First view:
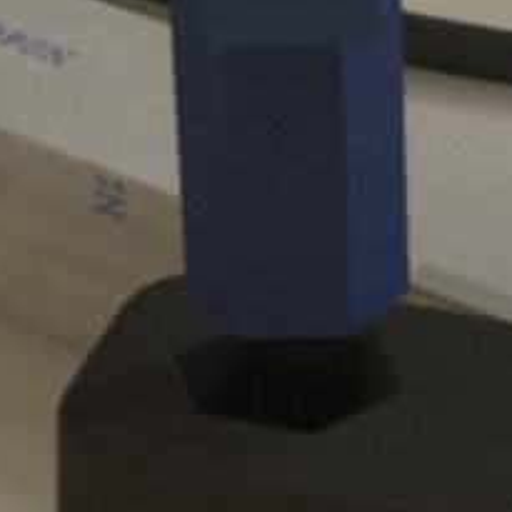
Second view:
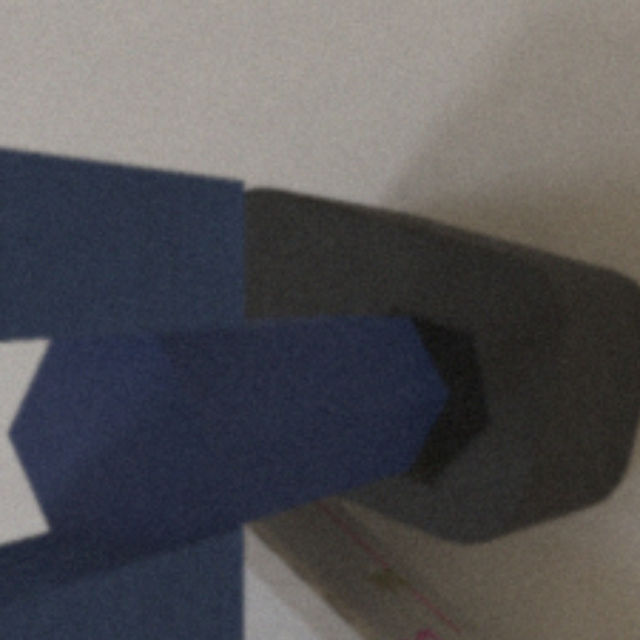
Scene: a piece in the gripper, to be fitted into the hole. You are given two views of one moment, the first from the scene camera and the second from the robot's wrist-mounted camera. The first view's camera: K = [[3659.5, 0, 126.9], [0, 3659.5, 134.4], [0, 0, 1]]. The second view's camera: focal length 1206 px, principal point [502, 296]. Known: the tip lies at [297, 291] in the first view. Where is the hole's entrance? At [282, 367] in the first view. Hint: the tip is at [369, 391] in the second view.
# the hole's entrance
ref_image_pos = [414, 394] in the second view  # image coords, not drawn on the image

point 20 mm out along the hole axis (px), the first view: [290, 166]
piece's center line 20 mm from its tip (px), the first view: [288, 80]
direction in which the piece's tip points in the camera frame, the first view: [0.06, 0.90, 0.42]
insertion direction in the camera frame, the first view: [-0.02, 0.88, 0.47]
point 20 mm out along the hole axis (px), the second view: [315, 402]
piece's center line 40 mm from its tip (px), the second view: [135, 434]
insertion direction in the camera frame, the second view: [0.44, 0.03, 0.90]
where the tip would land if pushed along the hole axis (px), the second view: [407, 389]
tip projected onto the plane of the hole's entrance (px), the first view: [294, 371]
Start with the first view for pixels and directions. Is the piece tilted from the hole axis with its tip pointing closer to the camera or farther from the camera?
closer
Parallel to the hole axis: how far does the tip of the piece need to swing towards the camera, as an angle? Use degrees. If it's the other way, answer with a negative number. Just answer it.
-2
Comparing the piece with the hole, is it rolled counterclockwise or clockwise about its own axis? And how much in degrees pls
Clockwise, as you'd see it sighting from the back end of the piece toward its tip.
counterclockwise, 15°
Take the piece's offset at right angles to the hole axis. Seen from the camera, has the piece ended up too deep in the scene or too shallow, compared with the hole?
Too shallow
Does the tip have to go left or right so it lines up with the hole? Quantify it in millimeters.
left, 1.0 mm
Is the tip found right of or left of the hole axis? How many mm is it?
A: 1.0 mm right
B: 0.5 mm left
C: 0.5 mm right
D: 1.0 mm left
A
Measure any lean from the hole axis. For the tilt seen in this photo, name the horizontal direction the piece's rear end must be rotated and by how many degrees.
Right, 4°
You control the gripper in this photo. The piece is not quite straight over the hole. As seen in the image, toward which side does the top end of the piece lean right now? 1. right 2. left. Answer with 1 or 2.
2
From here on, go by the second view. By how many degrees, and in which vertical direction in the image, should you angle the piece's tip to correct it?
3° down
